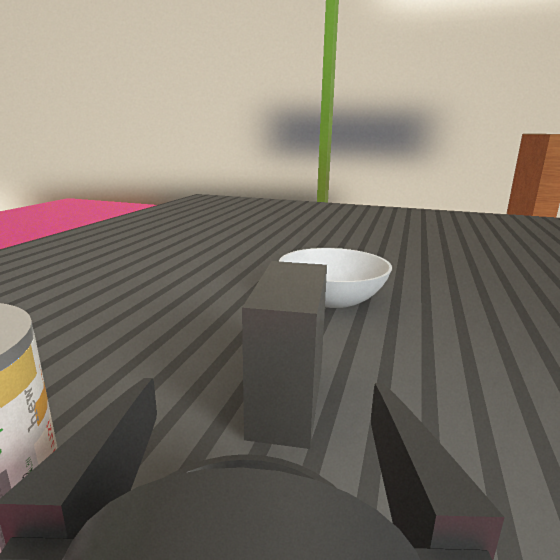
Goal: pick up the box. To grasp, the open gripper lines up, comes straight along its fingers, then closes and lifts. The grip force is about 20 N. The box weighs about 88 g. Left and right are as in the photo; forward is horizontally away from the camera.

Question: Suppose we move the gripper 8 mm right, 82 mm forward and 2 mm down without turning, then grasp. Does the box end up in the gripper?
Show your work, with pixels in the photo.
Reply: Open fingertips: [210, 312] and [355, 315]
Their height above the table: 90 mm
Way in: clear.
The fingers overlap it by 4 mm from their tips.
They meet a corner or a slope.
That's too steep for friction to hold.
Answer: No
